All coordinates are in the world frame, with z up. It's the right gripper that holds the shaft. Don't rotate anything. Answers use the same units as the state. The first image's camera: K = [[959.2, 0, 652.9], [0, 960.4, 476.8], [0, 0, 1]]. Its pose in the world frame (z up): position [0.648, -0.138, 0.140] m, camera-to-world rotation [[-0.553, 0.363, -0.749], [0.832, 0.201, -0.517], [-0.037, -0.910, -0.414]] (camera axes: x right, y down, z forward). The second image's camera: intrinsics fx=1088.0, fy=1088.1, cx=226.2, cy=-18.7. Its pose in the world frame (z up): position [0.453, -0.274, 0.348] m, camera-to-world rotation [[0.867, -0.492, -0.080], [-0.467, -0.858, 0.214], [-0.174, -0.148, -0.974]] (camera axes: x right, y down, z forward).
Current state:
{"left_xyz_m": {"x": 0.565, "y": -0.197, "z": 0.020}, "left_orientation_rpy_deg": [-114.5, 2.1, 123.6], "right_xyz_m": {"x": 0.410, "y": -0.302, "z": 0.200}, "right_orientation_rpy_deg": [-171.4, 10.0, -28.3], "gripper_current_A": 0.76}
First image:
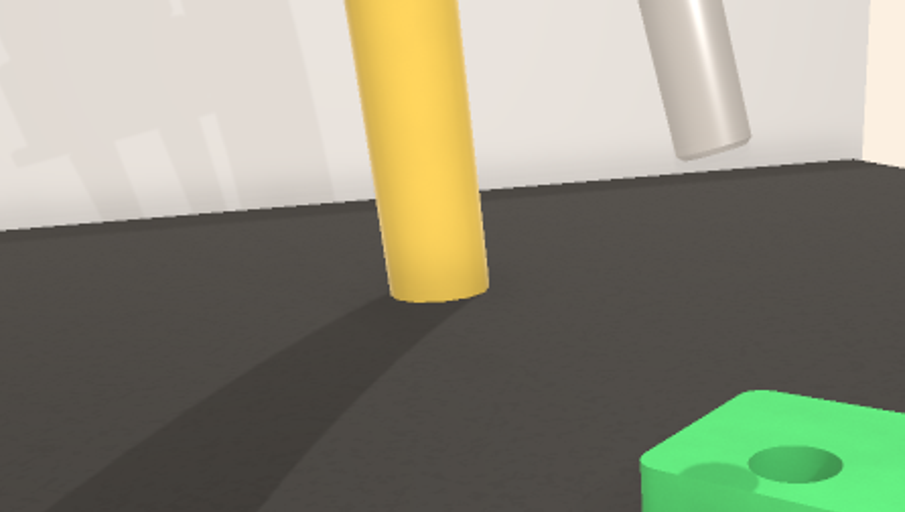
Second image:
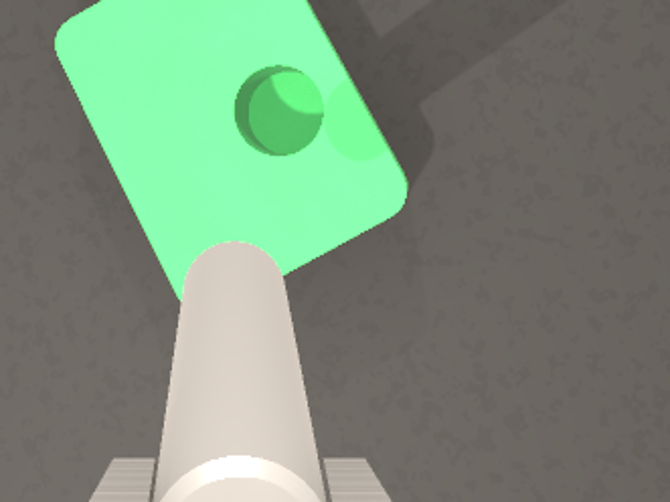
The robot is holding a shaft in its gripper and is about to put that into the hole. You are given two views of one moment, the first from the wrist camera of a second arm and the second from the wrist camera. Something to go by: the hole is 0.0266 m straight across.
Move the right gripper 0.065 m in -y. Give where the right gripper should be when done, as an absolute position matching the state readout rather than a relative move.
{"x": 0.410, "y": -0.367, "z": 0.200}
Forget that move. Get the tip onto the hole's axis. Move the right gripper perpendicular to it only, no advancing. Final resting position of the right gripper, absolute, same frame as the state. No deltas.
{"x": 0.429, "y": -0.266, "z": 0.200}
